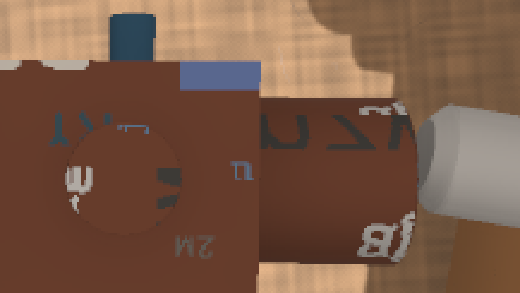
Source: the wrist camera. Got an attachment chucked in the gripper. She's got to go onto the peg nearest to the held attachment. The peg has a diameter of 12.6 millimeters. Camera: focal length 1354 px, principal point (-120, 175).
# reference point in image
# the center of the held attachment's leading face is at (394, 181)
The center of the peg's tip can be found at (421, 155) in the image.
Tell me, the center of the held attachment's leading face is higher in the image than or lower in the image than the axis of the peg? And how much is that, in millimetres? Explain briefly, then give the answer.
Leading end at (394, 181), peg at (421, 155)
Gap along the axis ≈ 1.9 mm
Pushed straight on, it lands at (410, 184)
Its miss has a component of 30.7 px down in the image
Scale that way ≈ 8.66 px/mm
Offset = 30.7 / 8.66 = 3.5 mm
So: 3.5 mm lower
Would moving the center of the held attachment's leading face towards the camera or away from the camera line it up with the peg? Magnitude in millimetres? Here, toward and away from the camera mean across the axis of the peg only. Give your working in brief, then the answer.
Leading end at (394, 181), peg at (421, 155)
Gap along the axis ≈ 1.9 mm
Pushed straight on, it lands at (410, 184)
Its miss has a component of 5.1 px away from the camera
Scale that way ≈ 2.57 px/mm
Offset = 5.1 / 2.57 = 2.0 mm
So: 2.0 mm towards
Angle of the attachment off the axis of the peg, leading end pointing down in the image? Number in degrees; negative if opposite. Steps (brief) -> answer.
Leading end at (394, 181)
30 mm back along its center line: (134, 178)
If it were straight, that would be at (138, 137)
The difference has a component of 41.0 px down in the image
At about 8.43 px/mm, that's 41.0 / 8.43 = 4.9 mm
Its back end leans asin(4.9 / 30) = 9° that way, so its leading end points up in the image
So: -9
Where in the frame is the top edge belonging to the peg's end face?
(429, 118)
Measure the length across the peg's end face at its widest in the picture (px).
75
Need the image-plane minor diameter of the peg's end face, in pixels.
22
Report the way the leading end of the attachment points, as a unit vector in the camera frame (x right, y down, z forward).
[1.00, 0.01, -0.09]
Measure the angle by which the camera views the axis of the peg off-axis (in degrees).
74
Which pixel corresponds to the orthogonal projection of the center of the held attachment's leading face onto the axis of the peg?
(405, 152)
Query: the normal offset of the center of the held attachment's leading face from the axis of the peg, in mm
4.1
